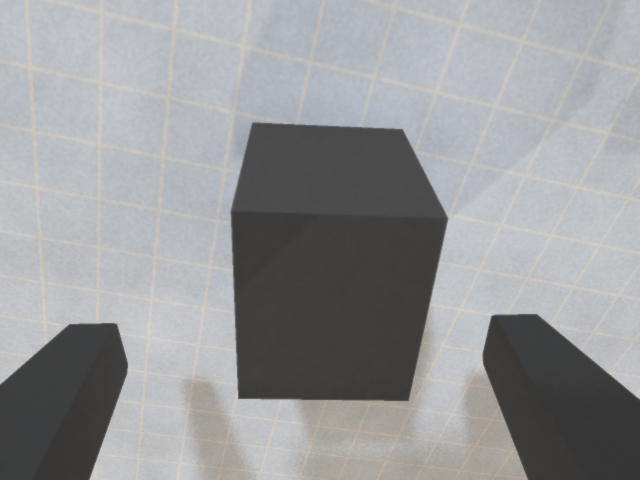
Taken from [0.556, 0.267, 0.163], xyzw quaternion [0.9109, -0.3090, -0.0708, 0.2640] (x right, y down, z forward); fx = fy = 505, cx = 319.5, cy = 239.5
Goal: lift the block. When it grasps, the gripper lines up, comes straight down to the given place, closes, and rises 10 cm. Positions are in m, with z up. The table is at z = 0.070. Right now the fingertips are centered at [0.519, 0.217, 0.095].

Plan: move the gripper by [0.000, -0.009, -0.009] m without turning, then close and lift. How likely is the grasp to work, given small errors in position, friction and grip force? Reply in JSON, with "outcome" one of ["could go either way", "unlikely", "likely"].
{"outcome": "likely"}

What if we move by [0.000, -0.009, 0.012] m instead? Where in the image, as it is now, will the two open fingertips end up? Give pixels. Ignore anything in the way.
[142, 426] and [533, 416]
